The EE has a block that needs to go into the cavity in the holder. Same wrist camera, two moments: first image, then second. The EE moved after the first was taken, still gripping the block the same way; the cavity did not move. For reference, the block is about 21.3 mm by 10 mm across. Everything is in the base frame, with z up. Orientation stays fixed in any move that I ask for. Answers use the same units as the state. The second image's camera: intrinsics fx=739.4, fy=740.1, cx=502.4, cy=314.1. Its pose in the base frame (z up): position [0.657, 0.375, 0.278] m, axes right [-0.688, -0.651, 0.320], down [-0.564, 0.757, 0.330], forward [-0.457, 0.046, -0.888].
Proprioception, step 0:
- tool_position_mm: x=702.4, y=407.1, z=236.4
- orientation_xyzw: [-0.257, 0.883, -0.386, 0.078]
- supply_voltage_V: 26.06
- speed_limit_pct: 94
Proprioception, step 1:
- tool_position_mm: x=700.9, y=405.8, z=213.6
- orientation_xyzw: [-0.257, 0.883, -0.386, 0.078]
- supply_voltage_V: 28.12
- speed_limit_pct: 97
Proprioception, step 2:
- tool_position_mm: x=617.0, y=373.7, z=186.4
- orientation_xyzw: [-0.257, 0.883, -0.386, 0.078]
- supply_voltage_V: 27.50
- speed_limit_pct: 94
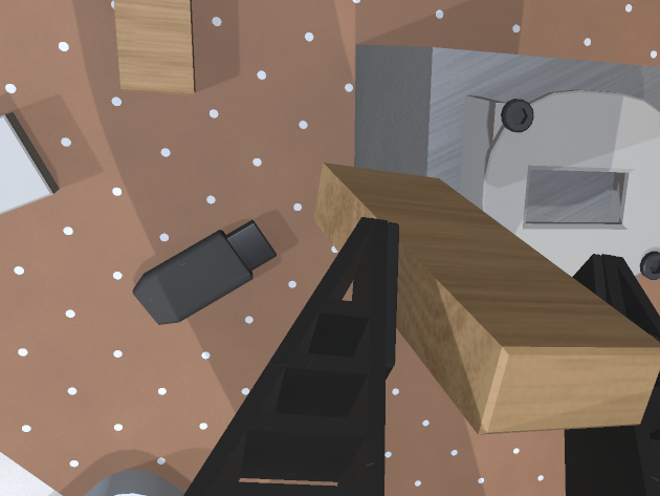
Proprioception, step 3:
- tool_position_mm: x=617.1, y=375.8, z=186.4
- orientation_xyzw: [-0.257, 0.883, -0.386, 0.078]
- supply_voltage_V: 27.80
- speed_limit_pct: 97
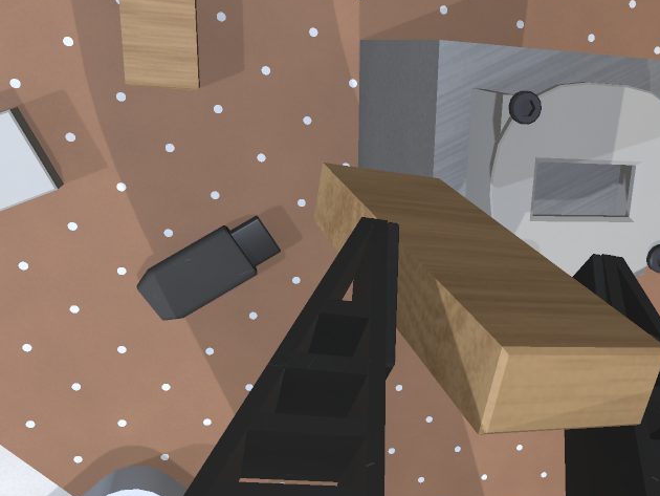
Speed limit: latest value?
97%

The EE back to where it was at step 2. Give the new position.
x=617.0, y=373.7, z=186.4

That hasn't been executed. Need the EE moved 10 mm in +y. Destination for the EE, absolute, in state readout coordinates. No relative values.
x=617.1, y=385.8, z=186.4
